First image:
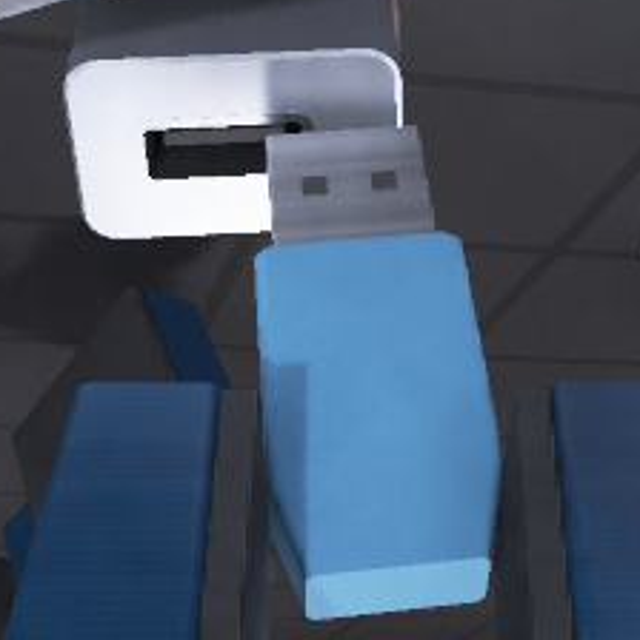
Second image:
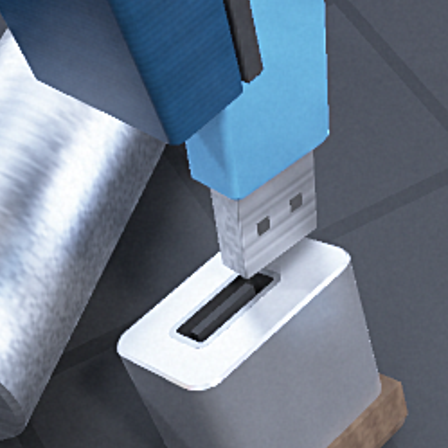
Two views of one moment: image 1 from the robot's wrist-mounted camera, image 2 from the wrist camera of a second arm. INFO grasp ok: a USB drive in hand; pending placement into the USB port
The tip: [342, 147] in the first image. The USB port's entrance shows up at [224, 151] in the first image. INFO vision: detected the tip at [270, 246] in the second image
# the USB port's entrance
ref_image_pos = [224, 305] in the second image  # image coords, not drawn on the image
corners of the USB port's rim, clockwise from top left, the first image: [142, 129], [301, 121], [304, 172], [149, 180]
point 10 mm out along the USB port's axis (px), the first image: [218, 232]
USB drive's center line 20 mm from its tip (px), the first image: [369, 361]
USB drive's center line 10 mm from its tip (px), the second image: [262, 174]
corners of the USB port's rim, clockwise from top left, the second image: [174, 331], [246, 268], [275, 278], [201, 344]
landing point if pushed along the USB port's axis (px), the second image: [273, 256]
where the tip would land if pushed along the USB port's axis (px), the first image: [341, 136]
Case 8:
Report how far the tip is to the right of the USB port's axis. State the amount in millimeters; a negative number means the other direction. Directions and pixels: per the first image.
9.3
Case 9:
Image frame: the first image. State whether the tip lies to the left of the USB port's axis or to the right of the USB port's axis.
right
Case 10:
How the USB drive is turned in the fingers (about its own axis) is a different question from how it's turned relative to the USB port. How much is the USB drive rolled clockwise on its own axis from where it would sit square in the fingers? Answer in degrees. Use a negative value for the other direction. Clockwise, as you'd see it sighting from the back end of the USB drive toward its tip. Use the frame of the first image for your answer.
1
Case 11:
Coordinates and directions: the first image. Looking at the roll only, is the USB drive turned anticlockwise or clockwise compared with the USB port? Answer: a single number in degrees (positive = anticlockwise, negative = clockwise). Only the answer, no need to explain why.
-2
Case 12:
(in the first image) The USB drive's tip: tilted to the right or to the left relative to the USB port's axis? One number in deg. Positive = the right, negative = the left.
-4
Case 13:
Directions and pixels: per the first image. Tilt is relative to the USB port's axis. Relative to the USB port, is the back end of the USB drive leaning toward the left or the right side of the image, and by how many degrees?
Toward the right side, 4 degrees
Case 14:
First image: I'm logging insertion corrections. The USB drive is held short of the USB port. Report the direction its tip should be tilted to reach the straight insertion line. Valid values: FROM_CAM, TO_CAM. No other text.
FROM_CAM
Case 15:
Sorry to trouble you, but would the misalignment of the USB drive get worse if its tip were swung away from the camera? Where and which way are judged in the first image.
No
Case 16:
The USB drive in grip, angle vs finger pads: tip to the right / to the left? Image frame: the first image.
left
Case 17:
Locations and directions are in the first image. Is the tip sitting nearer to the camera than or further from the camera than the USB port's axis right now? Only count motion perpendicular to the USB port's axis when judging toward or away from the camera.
nearer
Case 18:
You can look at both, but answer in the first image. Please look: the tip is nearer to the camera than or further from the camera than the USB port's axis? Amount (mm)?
1.5 mm nearer
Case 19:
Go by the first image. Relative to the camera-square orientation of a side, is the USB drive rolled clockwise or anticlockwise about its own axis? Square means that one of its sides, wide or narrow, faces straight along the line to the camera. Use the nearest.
clockwise
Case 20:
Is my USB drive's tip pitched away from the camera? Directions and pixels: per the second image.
Yes.
